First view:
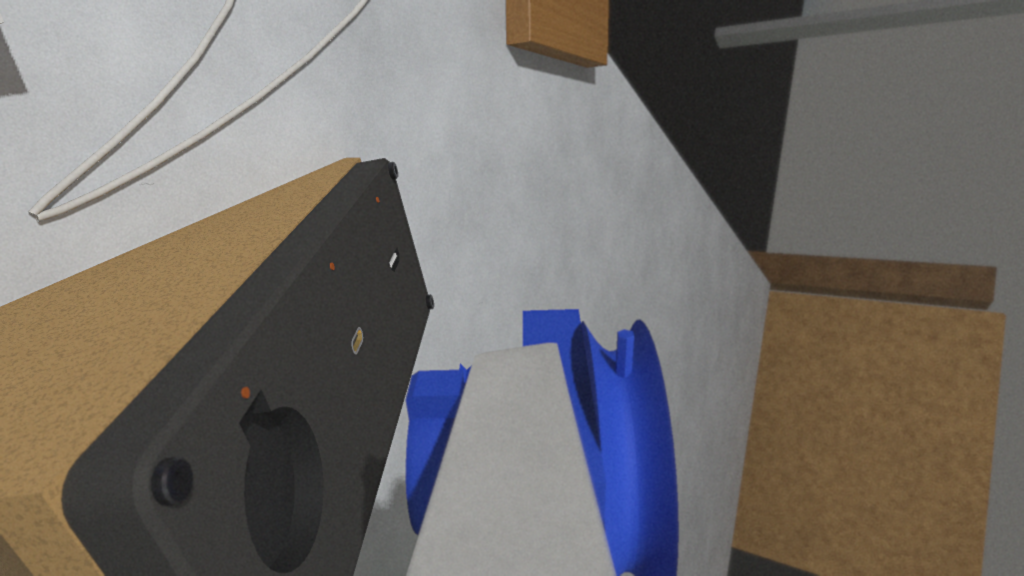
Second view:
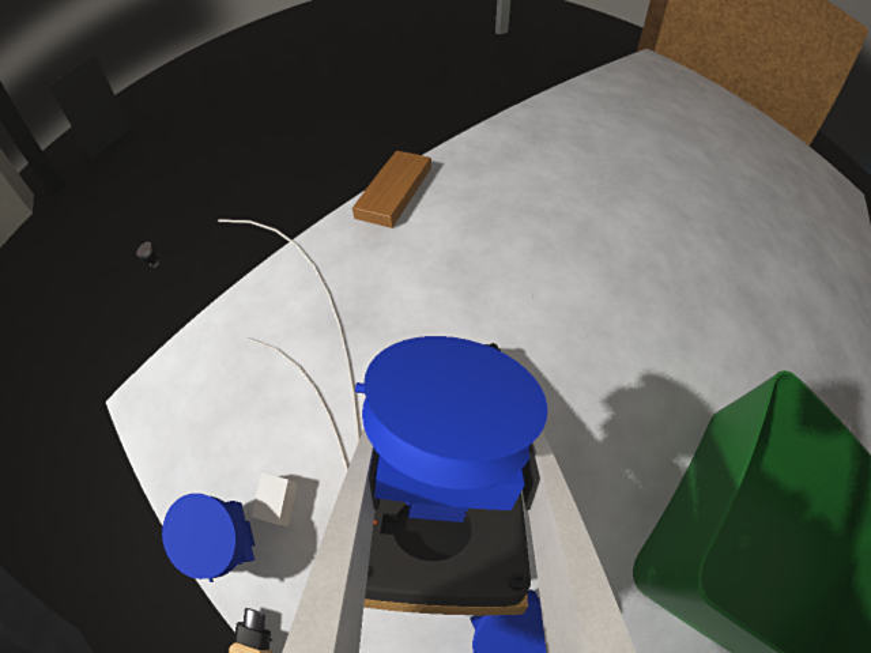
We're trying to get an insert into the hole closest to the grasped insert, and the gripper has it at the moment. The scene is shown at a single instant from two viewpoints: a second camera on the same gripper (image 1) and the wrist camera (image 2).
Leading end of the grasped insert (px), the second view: [433, 482]

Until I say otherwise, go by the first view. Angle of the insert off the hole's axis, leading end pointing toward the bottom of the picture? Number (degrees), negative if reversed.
-6
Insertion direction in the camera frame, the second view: [-0.02, 0.87, 0.49]
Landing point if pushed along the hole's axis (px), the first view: [293, 476]
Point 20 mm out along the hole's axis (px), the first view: [384, 473]
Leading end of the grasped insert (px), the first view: [420, 459]
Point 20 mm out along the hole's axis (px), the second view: [432, 499]

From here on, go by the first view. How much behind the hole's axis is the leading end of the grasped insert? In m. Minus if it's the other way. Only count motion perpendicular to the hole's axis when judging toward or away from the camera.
0.002

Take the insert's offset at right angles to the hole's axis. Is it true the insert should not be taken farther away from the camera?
Yes
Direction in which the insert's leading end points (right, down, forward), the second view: [-0.16, 0.86, 0.49]
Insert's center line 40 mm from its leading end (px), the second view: [455, 399]

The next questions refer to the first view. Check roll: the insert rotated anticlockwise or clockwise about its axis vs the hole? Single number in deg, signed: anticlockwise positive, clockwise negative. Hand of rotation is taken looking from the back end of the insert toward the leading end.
2
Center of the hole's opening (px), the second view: [432, 527]
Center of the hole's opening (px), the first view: [288, 486]
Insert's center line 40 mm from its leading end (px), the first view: [620, 455]

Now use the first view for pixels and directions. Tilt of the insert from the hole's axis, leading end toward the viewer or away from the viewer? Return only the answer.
Toward

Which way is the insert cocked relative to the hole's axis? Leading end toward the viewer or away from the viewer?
Toward
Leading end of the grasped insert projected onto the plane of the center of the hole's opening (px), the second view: [432, 521]
